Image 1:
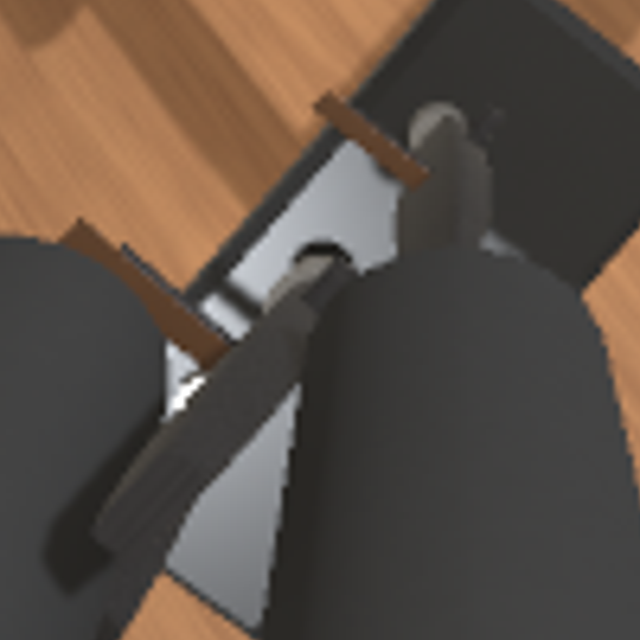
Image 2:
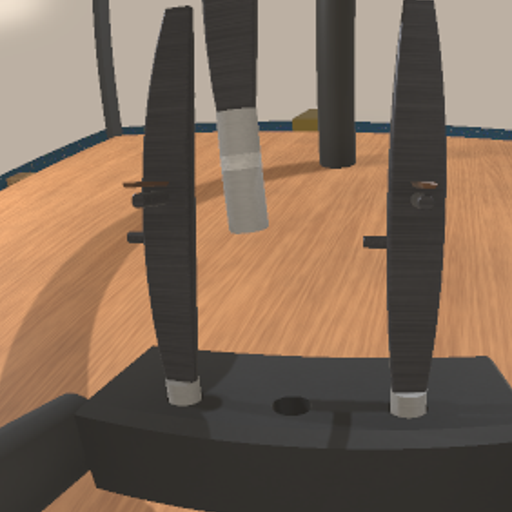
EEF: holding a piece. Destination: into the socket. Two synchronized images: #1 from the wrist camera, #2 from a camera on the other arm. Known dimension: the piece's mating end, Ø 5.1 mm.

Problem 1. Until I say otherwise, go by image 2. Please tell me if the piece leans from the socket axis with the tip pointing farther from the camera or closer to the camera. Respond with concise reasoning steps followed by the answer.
If it were straight, the piece would be seen about 84° from end-on
It's seen about 80° from end-on
Its rear end leans 84 - 80 = 4° closer to the camera, so its tip points farther from the camera
=> farther
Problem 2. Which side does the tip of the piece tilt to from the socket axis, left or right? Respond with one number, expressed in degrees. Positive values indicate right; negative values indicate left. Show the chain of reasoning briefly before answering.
Tip at (249, 229)
20 mm back along its center line: (233, 70)
If it were straight, that would be at (252, 71)
The difference has a component of 18.6 px left
At about 7.91 px/mm, that's 18.6 / 7.91 = 2.4 mm
Its rear end leans asin(2.4 / 20) = 7° that way, so its tip points right
=> +7
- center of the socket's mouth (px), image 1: (322, 269)
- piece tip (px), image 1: (320, 288)
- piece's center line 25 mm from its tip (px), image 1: (286, 332)
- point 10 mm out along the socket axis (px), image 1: (314, 296)
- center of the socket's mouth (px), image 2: (292, 405)
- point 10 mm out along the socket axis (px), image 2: (288, 341)
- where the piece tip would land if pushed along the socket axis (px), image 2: (259, 409)
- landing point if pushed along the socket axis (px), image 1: (340, 222)
